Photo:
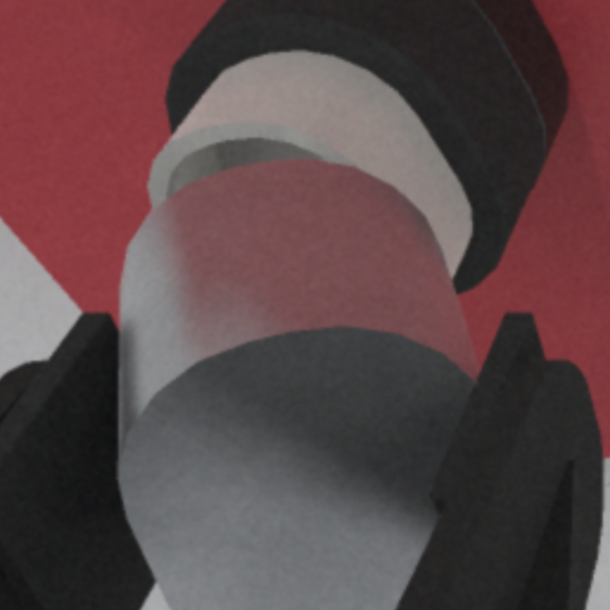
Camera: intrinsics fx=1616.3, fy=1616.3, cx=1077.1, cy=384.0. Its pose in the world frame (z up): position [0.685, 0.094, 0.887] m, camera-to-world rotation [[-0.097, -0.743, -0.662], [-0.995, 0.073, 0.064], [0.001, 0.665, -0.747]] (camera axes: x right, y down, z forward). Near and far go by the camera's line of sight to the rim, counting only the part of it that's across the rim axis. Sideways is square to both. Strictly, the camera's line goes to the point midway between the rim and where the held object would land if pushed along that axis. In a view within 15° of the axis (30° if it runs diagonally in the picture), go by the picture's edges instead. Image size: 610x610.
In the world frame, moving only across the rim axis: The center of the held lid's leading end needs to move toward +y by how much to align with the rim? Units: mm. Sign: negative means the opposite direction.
7
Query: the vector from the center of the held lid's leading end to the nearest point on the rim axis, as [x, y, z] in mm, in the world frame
[-1.5, 6.5, 0.0]
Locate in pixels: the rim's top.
(296, 248)
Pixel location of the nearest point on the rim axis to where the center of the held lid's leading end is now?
(241, 341)
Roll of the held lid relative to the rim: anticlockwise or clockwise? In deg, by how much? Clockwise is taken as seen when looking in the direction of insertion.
15° clockwise
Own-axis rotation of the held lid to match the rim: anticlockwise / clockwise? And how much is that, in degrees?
15° anticlockwise
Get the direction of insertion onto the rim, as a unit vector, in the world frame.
[0.00, 0.00, -1.00]
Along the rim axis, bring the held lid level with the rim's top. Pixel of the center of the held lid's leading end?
(355, 230)
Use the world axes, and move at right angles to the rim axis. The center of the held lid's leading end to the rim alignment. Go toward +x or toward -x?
-x
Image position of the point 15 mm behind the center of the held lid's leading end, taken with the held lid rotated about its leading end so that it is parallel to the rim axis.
(239, 438)
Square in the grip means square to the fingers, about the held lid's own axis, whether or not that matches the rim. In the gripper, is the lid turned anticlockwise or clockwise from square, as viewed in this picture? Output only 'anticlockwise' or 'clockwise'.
anticlockwise
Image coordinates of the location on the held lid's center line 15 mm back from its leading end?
(318, 409)
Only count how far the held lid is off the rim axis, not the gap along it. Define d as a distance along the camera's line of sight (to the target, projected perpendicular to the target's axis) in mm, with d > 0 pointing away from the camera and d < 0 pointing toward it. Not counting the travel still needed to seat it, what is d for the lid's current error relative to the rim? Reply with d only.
-6
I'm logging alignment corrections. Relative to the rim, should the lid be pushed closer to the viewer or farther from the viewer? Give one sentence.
It should be pushed farther from the viewer.
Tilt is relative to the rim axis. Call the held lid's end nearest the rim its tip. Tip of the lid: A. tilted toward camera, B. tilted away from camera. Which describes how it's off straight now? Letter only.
B
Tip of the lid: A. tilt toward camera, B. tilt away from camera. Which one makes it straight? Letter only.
A
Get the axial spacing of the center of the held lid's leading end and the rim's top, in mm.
14
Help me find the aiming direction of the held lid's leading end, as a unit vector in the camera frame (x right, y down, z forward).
[-0.43, -0.51, 0.74]
